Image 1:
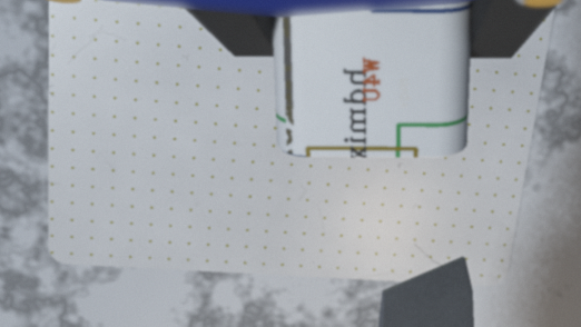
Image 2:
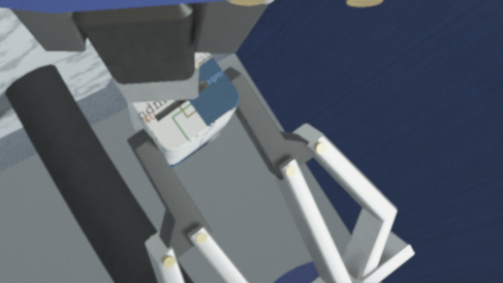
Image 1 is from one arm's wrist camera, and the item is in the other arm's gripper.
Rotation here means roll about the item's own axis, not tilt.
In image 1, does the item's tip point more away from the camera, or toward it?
Toward

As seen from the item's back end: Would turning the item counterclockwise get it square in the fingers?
No

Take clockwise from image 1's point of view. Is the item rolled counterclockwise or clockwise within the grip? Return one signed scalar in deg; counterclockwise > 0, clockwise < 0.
-3.9

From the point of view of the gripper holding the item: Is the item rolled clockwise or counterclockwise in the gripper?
Counterclockwise
